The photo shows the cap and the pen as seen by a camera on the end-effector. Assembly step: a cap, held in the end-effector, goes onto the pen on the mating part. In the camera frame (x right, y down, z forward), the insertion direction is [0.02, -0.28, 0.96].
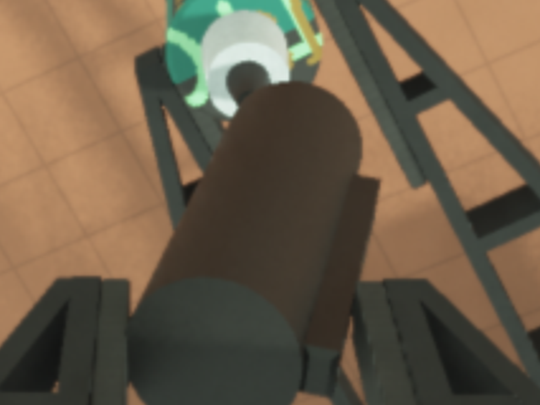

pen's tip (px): [251, 103]
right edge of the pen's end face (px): [265, 101]
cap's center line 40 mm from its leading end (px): [215, 349]
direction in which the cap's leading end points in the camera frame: [0.23, -0.29, 0.93]
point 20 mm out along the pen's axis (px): [261, 179]
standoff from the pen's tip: 11 mm
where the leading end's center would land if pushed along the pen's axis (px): [286, 102]

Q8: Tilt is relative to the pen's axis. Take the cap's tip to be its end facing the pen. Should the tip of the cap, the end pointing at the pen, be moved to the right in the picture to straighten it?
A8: No

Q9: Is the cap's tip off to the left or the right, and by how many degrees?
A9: The right, 12°
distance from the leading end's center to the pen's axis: 4 mm
